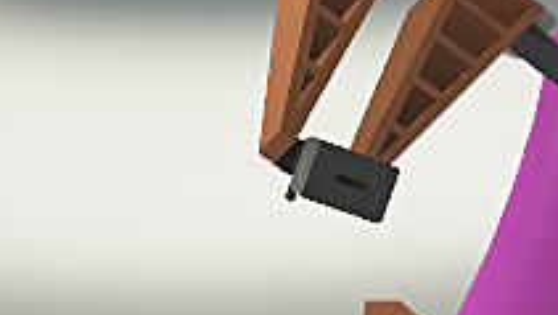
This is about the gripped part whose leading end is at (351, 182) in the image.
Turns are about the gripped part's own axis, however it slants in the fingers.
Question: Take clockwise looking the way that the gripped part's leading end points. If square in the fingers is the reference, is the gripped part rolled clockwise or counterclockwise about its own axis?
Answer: Clockwise
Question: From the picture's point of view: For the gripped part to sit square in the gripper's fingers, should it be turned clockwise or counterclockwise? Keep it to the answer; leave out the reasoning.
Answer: Clockwise
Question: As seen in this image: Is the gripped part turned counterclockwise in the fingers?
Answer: Yes
